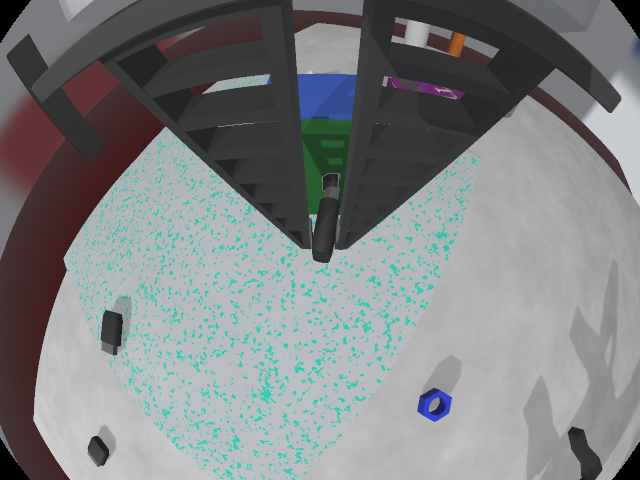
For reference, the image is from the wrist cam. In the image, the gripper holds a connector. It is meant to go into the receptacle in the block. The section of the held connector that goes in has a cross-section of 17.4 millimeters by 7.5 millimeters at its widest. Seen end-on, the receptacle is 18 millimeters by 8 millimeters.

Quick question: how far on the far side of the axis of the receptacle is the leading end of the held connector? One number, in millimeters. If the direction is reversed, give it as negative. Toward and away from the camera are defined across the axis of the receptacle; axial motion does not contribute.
0.5
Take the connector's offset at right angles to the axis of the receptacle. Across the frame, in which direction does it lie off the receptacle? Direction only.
right
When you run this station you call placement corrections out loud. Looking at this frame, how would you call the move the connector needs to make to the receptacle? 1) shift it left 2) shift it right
1
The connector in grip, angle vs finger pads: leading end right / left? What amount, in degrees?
Right, 8.4°
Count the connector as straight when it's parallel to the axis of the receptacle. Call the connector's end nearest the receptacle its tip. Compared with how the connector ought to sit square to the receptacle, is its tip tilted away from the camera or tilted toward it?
Toward it
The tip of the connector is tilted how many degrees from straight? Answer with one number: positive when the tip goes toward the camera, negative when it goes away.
+3.2°
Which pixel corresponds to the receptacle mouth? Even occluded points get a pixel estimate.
(330, 184)
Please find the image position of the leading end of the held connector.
(332, 194)
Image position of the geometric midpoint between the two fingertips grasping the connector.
(323, 245)
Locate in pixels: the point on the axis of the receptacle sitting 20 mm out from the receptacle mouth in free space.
(330, 215)
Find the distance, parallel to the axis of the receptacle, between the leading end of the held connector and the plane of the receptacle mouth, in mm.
6.9 mm
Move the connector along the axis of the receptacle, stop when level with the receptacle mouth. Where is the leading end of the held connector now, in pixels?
(332, 184)
